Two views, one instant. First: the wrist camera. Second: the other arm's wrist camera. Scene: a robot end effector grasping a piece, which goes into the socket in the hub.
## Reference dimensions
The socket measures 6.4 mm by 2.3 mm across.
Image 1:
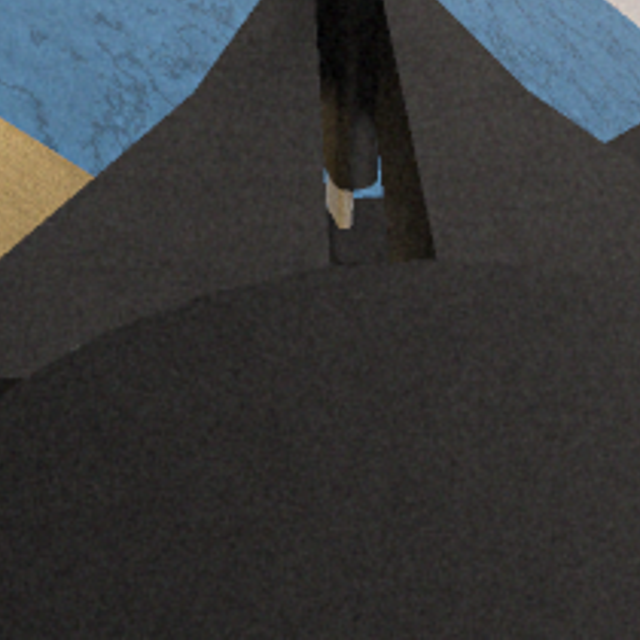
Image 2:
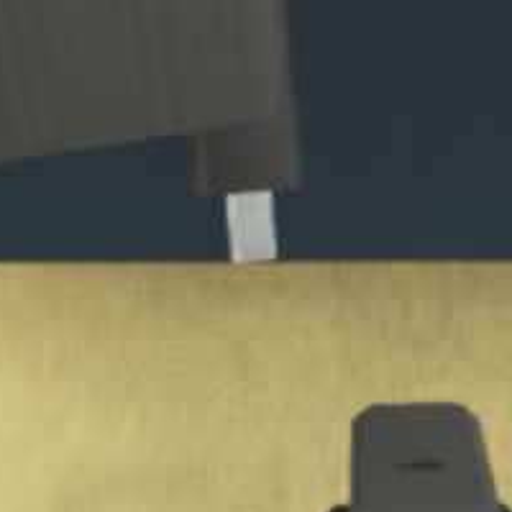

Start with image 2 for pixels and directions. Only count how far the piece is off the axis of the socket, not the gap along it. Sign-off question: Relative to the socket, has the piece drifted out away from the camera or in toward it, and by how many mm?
Out away from the camera, 20 mm

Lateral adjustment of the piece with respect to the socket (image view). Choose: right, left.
Right
